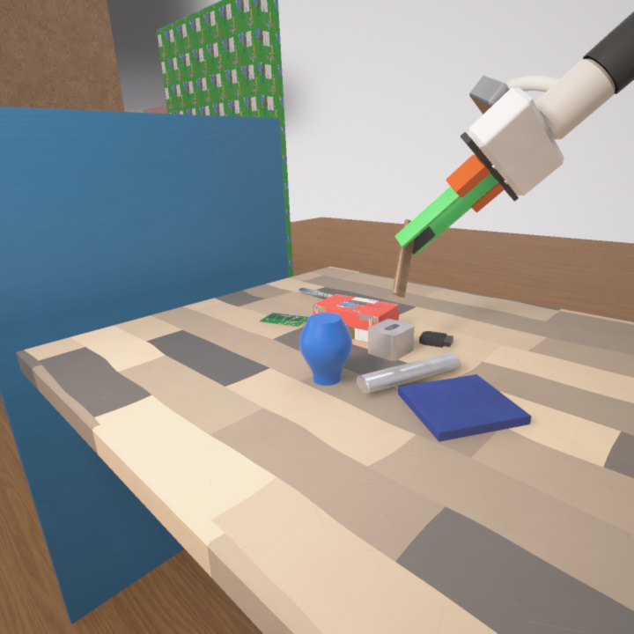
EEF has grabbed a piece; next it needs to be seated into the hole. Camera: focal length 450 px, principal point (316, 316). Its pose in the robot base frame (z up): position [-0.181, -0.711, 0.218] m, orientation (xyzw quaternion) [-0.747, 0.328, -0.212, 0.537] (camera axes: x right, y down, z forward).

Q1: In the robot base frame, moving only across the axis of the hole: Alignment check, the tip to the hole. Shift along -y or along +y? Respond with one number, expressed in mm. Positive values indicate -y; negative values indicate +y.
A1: -5.8

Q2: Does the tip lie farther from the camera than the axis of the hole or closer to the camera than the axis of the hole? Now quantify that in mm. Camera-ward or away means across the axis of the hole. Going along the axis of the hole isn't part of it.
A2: Hard to tell from this view: probably between 11.0 mm closer and 3.0 mm farther. I'd look again from closer, or from another side.

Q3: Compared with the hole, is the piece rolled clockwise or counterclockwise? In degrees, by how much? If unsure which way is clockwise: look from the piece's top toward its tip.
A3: 0 degrees

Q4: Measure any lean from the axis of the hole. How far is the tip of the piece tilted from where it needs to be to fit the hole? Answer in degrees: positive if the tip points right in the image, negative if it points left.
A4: -8°

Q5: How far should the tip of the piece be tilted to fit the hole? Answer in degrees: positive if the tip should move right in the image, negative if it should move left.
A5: +8°

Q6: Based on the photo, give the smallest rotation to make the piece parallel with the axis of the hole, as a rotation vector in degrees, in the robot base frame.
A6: [9, -29, 0]

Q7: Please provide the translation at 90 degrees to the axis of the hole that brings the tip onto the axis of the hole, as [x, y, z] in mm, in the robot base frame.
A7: [-2.7, 5.8, 0.0]

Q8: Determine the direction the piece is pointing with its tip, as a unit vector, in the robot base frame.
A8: [-0.48, -0.15, -0.87]

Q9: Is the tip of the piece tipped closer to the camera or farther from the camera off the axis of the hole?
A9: Closer

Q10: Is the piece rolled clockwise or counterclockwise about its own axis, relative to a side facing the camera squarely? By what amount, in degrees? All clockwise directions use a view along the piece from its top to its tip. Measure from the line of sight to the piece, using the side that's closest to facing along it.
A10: 34 degrees clockwise

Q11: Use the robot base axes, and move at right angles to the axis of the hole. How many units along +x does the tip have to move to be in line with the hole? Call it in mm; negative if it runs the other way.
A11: -2.7
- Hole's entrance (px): (392, 327)
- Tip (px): (398, 295)
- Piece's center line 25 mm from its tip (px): (402, 273)
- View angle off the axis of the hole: 69 degrees
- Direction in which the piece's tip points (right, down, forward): [-0.19, 0.97, -0.13]
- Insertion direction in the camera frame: [0.04, 0.94, 0.33]
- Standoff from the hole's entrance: 38.9 mm
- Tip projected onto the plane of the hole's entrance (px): (397, 327)
